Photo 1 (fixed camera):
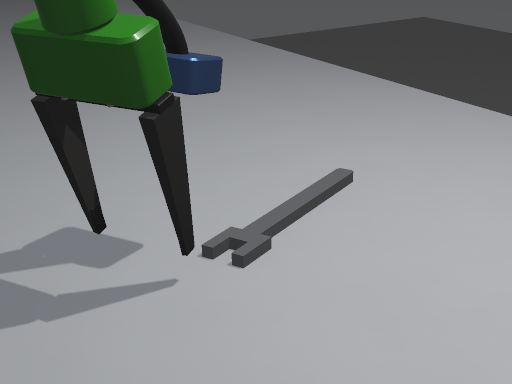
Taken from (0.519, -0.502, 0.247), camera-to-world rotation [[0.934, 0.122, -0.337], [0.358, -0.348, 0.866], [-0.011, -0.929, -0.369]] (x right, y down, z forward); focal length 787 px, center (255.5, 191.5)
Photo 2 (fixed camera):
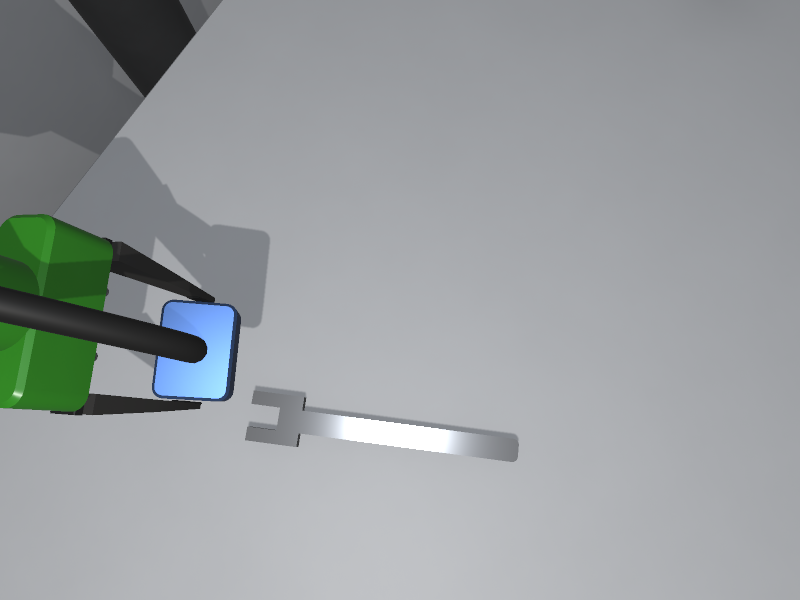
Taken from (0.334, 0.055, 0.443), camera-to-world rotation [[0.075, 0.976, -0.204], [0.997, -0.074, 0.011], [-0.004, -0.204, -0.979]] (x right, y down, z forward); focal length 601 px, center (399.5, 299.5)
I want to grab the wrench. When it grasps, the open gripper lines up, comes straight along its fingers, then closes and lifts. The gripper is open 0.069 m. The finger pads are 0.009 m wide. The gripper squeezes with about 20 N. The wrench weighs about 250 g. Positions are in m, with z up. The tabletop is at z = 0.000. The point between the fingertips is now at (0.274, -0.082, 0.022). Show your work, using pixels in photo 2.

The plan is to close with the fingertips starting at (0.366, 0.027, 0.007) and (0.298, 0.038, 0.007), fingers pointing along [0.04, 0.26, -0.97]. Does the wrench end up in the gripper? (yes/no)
Open fingertips: (366, 474) and (375, 375)
Their height above the table: 0.007 m
Way in: clear.
The fingers overlap it by 0.004 m from their tips.
Width at the pads: 0.015 m
Once gripped, the pads press on it head-on.
Weight: about 250 g
Center of mass: (370, 431)
The pads can hold that.
Answer: yes
